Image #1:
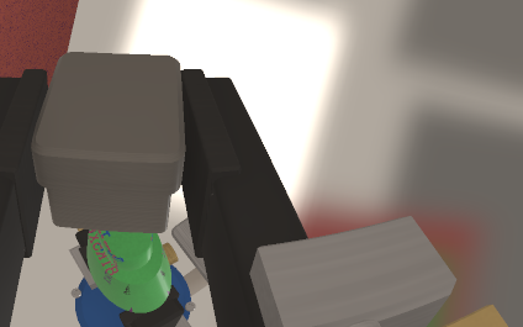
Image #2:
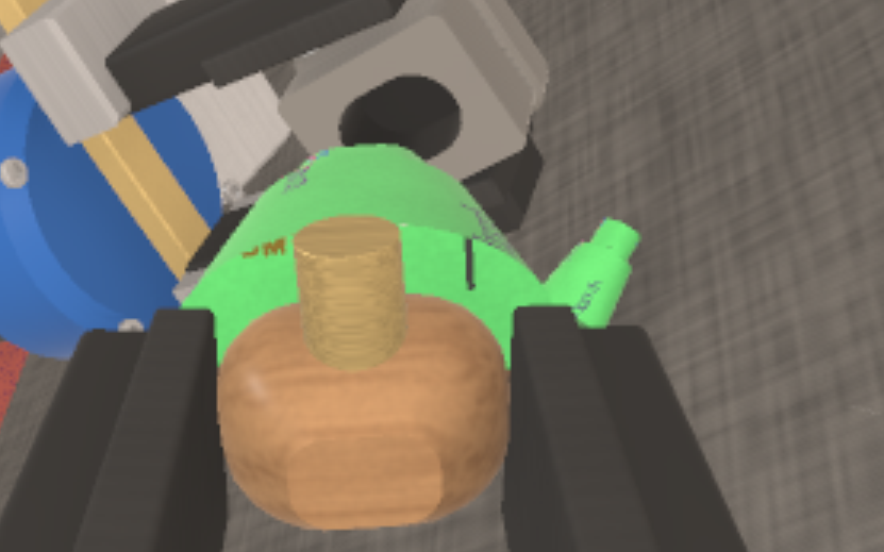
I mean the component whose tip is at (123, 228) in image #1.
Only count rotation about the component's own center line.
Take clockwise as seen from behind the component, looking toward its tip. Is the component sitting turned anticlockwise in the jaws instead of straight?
yes
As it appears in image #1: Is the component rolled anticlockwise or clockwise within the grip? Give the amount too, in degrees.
4.2° clockwise
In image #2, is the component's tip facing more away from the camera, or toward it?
away
